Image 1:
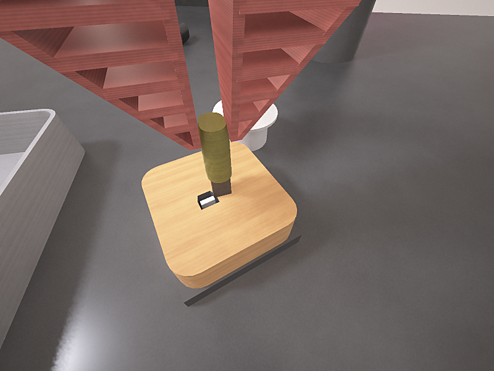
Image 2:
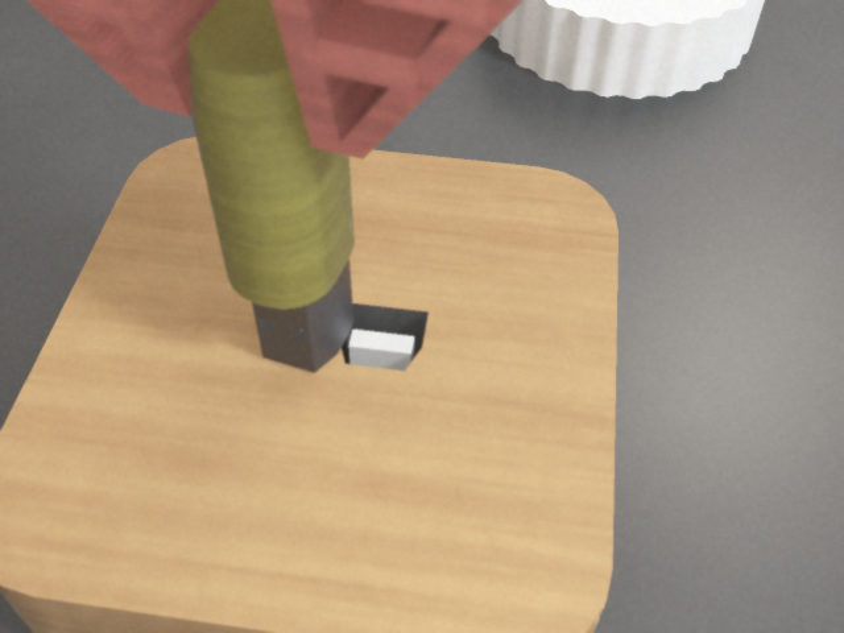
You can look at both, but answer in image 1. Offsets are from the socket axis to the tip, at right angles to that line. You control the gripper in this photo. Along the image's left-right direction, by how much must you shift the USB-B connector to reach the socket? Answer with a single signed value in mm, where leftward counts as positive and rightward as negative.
+6.9 mm
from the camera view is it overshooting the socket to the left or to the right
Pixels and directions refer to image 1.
to the right
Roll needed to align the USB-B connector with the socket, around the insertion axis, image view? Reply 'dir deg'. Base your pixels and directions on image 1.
ccw 11.4
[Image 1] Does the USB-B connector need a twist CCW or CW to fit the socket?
It needs an 11.4° twist CCW.
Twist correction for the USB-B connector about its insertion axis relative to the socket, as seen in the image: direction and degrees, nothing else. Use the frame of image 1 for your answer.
counterclockwise 11.4°
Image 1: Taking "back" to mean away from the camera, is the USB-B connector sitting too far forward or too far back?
too far back
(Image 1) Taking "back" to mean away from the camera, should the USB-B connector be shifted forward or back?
forward
